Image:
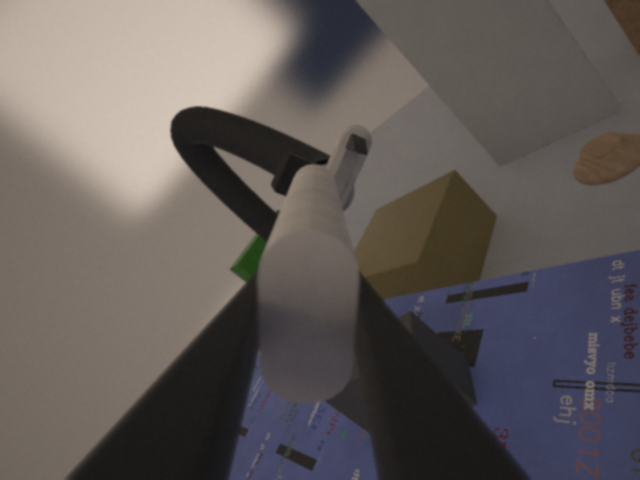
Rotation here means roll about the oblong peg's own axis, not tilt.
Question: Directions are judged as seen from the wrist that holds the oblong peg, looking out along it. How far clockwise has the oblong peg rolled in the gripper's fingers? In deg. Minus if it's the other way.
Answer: 0
